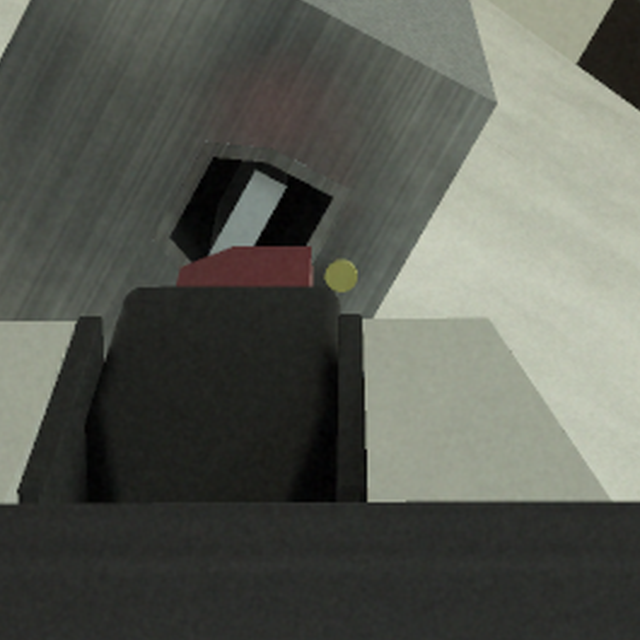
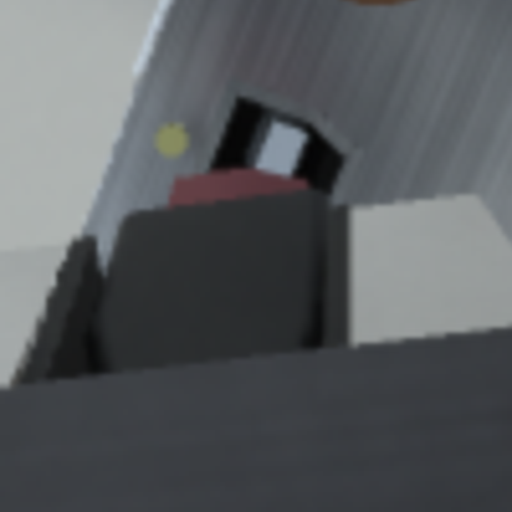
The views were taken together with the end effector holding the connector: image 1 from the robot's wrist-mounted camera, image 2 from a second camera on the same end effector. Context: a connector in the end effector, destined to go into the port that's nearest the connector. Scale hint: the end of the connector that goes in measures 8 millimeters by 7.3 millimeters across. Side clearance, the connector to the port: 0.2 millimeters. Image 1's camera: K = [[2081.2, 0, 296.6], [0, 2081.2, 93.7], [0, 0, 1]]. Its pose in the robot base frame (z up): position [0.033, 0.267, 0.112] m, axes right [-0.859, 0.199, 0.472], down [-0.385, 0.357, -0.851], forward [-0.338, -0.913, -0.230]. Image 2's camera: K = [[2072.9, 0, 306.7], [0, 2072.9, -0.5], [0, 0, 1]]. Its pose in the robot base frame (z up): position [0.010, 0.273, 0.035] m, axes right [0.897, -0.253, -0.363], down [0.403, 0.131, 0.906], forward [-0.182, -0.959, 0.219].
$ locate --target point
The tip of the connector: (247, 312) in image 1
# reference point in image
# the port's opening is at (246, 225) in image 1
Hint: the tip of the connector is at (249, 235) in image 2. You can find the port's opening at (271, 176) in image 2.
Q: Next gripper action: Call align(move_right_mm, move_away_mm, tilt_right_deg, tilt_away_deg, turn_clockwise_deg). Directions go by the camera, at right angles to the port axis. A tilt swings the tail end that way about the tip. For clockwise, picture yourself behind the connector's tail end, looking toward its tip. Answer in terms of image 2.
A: align(0.9, 0.7, 0, 1, 29)

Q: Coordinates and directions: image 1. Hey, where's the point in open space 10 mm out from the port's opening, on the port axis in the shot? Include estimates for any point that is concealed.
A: (237, 279)

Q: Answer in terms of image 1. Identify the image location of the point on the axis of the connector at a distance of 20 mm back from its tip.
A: (223, 468)

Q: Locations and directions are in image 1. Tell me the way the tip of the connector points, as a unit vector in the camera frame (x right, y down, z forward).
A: [0.03, -0.26, 0.97]

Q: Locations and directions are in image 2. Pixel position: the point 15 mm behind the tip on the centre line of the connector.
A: (238, 335)

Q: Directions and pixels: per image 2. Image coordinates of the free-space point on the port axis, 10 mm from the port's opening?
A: (266, 230)

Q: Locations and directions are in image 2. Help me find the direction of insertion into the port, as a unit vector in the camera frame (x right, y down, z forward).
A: [0.02, -0.23, 0.97]

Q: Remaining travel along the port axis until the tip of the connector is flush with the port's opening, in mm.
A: 13.0 mm

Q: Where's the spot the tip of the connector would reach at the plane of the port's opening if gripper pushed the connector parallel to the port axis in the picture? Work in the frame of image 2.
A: (259, 164)

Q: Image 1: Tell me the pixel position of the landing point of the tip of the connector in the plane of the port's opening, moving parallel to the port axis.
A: (257, 239)
